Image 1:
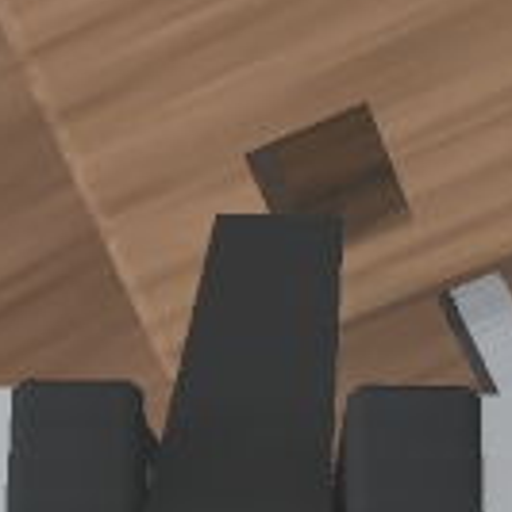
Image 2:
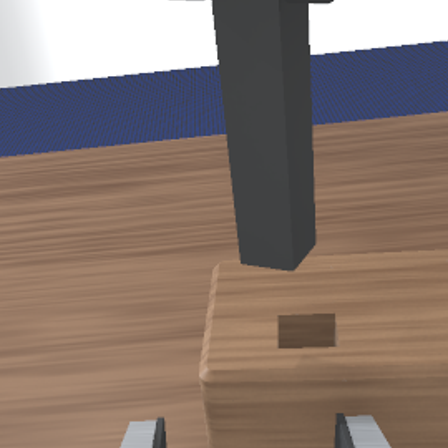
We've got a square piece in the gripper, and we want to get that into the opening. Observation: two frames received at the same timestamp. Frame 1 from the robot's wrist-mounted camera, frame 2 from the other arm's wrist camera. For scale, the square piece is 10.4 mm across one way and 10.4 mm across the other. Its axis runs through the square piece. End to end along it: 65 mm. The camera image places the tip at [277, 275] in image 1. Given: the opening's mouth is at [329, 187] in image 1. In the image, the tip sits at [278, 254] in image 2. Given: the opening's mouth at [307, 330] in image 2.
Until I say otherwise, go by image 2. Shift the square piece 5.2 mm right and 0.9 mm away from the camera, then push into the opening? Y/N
No. Tilt the square piece's back end 2.0 degrees right, pivoting on its tip. Turn it 24.8 degrees counterclockwise, as seen from its back end. Then make that move, and slide it straight in.

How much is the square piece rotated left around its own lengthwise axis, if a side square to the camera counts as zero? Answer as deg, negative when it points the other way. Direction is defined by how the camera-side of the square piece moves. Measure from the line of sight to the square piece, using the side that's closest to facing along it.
26.1
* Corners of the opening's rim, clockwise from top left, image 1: [243, 154], [366, 101], [415, 221], [294, 271]
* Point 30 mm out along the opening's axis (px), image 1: [335, 288]
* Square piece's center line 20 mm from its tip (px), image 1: [266, 357]
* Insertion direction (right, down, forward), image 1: [0.07, -0.45, 0.89]
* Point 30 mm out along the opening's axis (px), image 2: [307, 185]
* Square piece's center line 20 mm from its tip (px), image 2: [271, 146]
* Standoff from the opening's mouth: 17.5 mm
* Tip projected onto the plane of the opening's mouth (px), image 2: [281, 333]
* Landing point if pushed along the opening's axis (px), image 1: [279, 218]
